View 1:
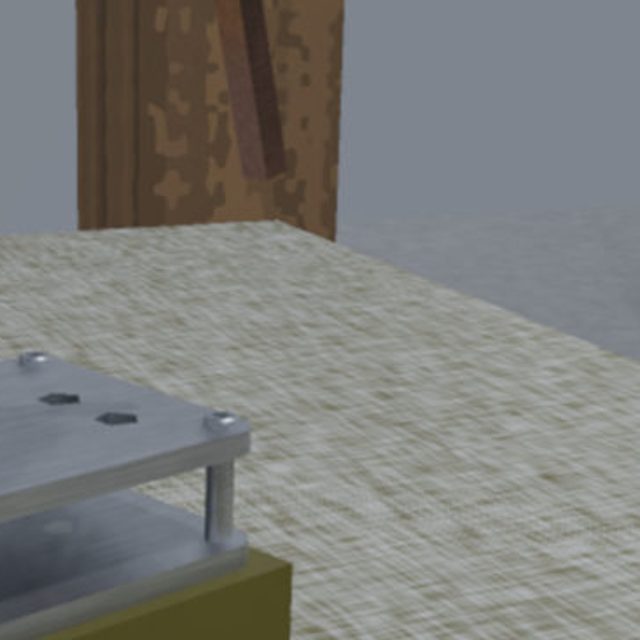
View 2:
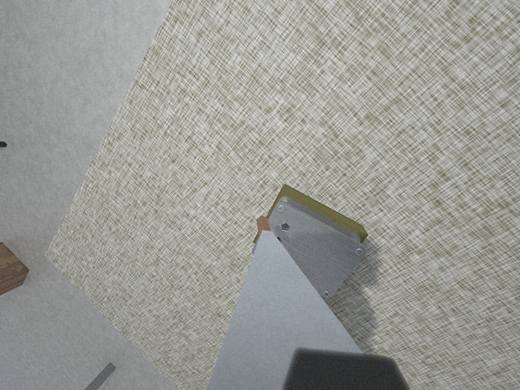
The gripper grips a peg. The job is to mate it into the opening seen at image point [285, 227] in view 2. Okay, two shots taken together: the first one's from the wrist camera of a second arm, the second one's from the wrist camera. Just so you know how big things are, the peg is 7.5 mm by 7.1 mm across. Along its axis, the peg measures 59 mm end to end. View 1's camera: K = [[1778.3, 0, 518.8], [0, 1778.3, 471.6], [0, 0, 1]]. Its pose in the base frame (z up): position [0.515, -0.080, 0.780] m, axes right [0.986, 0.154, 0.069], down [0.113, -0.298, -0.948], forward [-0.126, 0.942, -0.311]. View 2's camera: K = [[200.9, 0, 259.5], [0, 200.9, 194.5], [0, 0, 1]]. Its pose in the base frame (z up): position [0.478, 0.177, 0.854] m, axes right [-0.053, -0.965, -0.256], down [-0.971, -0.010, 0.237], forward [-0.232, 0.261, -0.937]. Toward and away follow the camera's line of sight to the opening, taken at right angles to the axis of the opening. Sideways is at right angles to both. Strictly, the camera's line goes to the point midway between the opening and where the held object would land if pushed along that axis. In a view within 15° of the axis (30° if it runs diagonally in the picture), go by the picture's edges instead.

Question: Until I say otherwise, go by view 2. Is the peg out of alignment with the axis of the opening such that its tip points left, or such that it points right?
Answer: Left

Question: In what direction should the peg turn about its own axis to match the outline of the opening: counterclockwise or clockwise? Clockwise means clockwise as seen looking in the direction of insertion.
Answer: Clockwise

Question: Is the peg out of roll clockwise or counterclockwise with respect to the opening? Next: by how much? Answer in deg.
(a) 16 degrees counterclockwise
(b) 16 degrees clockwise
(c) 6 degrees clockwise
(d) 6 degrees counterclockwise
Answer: a

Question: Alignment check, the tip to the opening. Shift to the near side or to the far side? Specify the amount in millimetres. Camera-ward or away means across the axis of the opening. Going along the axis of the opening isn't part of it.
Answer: Far side, 16 mm

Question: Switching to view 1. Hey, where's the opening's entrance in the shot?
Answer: (117, 418)

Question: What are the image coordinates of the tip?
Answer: (264, 170)

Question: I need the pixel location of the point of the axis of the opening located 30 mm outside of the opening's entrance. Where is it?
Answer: (116, 246)

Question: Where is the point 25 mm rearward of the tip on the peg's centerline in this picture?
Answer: (242, 29)

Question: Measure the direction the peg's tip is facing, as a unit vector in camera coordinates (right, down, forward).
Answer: [0.06, 0.80, 0.59]

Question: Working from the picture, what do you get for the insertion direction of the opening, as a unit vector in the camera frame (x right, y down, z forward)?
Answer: [-0.07, 0.95, 0.31]

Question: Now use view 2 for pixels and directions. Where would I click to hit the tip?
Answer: (262, 220)

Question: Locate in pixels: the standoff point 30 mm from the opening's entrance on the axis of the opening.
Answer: (279, 242)

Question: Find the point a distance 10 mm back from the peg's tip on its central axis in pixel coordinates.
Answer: (263, 227)

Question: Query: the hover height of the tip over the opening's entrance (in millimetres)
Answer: 43 mm

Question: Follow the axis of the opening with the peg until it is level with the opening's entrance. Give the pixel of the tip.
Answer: (274, 202)

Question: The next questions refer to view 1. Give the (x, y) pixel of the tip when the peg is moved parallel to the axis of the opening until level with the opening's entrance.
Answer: (258, 418)

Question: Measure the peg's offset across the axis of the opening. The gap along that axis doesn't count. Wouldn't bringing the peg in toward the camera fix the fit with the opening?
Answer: Yes

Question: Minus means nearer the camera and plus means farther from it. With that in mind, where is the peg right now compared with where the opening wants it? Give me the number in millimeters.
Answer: +2 mm
